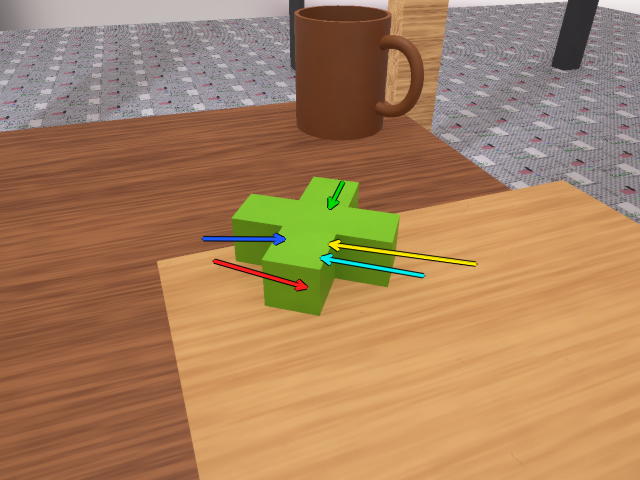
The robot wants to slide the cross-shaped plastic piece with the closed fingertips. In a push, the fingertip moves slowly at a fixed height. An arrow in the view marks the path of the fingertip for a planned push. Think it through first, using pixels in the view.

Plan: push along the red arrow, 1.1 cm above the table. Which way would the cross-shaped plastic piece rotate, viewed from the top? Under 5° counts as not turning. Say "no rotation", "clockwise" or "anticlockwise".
Center of mass: (316, 238)
Path: (214, 261) to (305, 287)
Looking along the push, its line passes 3.6 cm right of the center of mass.
Pushing on the right turns it counterclockwise.
Answer: anticlockwise
